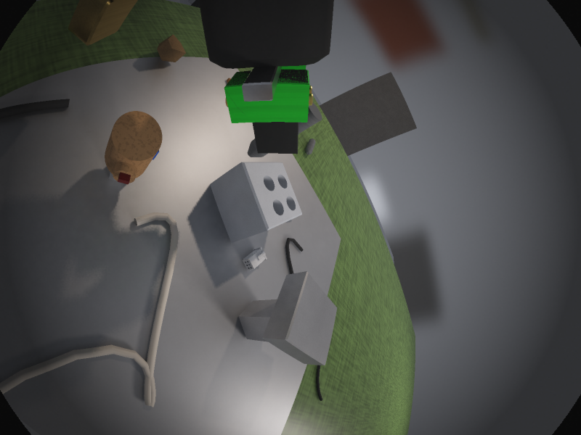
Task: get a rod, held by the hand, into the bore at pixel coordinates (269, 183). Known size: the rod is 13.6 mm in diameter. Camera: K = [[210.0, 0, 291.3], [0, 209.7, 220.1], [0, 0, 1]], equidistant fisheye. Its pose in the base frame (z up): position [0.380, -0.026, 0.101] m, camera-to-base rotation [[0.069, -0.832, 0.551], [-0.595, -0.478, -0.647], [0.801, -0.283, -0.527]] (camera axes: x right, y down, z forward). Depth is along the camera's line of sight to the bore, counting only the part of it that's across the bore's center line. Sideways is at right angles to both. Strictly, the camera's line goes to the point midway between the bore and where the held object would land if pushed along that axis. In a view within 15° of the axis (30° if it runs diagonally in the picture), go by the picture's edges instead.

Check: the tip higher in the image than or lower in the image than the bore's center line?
Higher

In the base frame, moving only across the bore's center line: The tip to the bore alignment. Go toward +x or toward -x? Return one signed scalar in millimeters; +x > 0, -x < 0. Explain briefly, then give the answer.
Move toward the bottom of the picture ≈ 26.5 mm, along [-0.50, -0.86, 0.00]
Move away from the viewer ≈ 19.0 mm, along [0.86, -0.50, 0.00]
x: 26.5 × -0.5 + 19.0 × 0.86 = 3.1 mm
Answer: 3.1

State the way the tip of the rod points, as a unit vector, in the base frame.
[0.06, -0.08, -1.00]

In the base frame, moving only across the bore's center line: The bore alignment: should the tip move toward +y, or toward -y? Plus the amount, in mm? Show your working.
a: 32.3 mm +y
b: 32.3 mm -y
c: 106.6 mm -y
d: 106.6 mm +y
Move toward the bottom of the picture ≈ 26.5 mm, along [-0.50, -0.86, 0.00]
Move away from the viewer ≈ 19.0 mm, along [0.86, -0.50, 0.00]
y: 26.5 × -0.86 + 19.0 × -0.5 = -32.3 mm
Answer: b

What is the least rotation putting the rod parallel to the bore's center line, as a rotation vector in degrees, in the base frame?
[4, 3, 0]

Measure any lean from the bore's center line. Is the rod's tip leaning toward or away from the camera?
It's leaning away from the camera.

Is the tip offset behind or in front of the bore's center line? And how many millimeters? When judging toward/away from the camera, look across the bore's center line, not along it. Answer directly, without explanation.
19.0 mm in front

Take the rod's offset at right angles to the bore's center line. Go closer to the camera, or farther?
Farther.
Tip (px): x=250, y=154
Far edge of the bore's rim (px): x=272, y=180
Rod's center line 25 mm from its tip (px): x=275, y=136
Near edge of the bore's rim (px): x=265, y=186
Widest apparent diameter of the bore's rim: 17 px
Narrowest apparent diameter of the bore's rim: 9 px
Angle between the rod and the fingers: 49°
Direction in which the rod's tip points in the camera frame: [-0.75, 0.27, 0.60]
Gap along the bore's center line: 11.2 mm
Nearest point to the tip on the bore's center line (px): x=279, y=177
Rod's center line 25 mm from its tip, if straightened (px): x=277, y=136
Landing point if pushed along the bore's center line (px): x=239, y=161
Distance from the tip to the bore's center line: 32.6 mm
